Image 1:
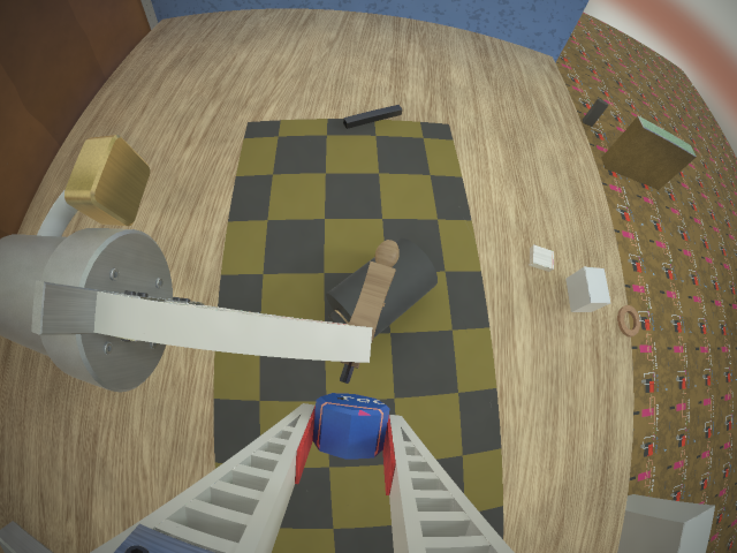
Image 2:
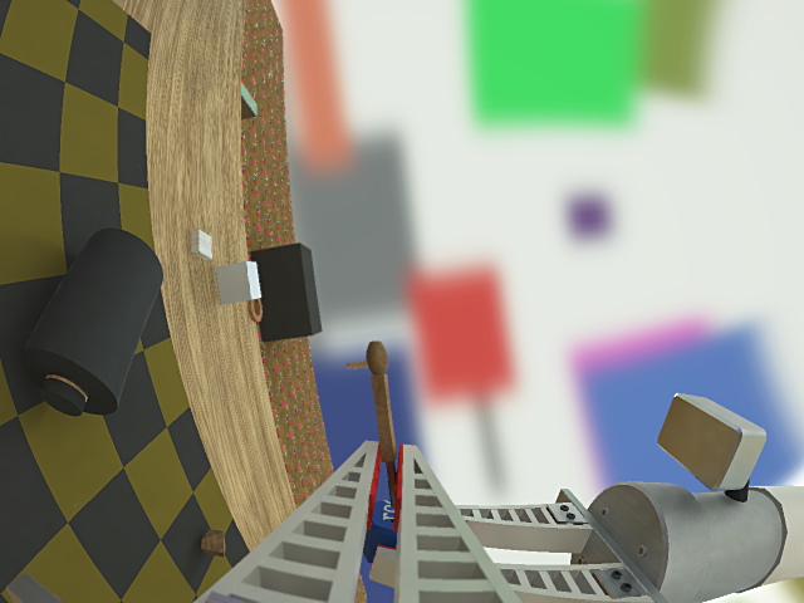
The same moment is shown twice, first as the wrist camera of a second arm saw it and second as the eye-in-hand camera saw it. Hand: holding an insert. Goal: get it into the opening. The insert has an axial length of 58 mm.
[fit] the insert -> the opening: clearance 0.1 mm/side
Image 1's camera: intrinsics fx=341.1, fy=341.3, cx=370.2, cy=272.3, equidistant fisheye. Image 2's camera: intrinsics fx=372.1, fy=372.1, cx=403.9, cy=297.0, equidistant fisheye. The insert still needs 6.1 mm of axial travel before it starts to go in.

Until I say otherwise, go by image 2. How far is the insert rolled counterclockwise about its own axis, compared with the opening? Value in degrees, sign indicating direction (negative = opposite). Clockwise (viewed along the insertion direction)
-3
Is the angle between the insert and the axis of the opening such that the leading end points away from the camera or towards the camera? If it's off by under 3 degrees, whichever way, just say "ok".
towards
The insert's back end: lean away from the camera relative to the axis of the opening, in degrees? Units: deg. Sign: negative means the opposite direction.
11
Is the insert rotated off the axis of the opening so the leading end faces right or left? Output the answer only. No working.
right
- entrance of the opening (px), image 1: (341,398)
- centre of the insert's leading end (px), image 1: (343,382)
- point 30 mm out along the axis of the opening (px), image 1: (351,316)
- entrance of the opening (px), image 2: (394,520)
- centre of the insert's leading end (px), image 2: (396,506)
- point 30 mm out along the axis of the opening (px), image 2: (404,444)
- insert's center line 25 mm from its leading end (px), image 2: (387,437)
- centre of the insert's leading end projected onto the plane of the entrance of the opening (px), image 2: (394,520)
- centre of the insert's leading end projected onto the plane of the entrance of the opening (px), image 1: (341,398)
